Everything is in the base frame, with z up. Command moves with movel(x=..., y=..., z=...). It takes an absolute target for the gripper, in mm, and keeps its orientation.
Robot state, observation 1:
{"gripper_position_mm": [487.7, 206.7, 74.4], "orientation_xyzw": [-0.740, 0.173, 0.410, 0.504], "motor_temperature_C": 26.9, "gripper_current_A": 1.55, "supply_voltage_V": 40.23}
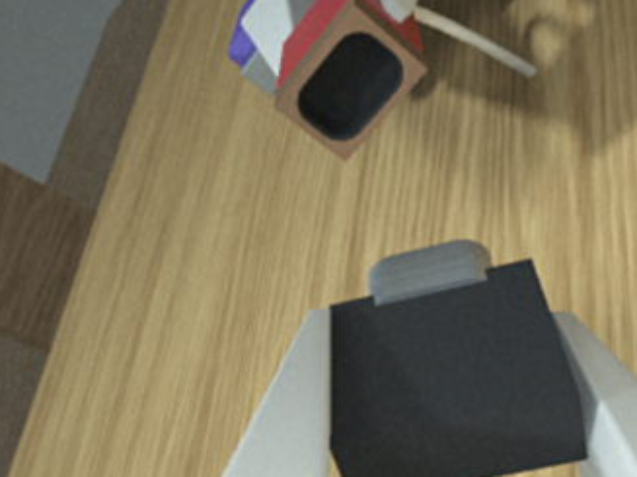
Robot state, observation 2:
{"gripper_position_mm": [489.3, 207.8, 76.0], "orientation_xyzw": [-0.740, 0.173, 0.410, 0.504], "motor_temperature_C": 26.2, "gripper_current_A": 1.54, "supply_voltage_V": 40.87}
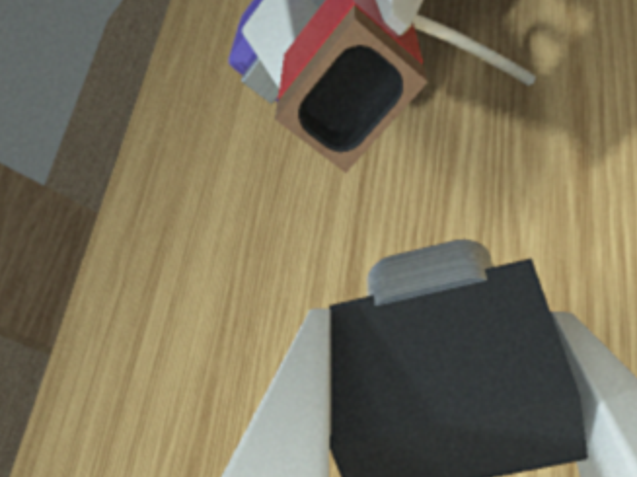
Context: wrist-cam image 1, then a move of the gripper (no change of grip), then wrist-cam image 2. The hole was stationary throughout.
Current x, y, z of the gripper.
[489.3, 207.8, 76.0]
